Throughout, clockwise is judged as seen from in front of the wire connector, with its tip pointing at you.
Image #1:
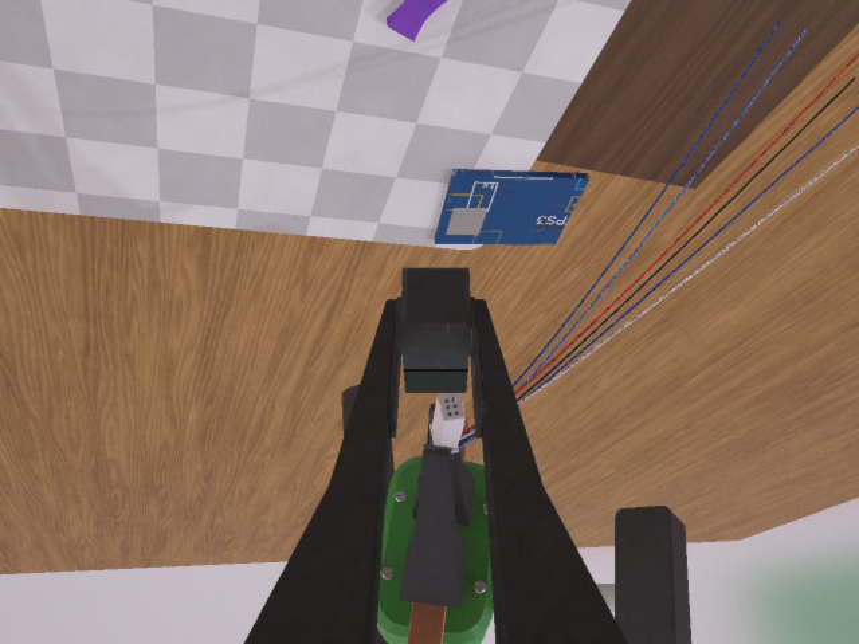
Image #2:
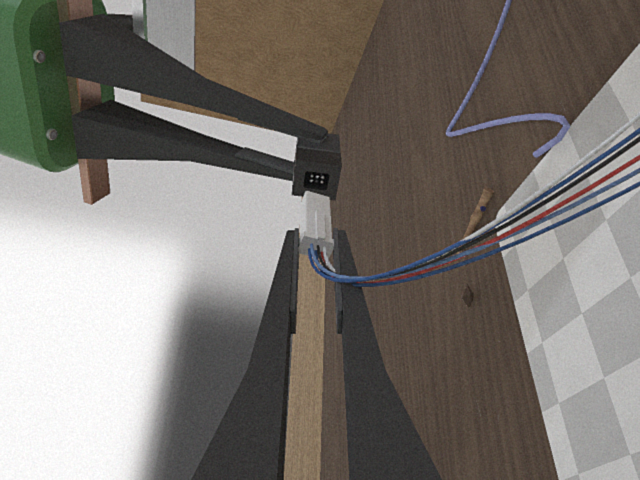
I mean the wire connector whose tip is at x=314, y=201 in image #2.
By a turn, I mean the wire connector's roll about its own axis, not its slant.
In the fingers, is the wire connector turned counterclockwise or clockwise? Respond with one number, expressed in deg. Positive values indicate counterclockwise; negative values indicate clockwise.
19.8
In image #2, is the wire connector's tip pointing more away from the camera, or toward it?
away
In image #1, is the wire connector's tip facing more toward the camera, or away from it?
toward
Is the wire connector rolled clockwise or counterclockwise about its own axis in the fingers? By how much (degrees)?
counterclockwise, 19.8°
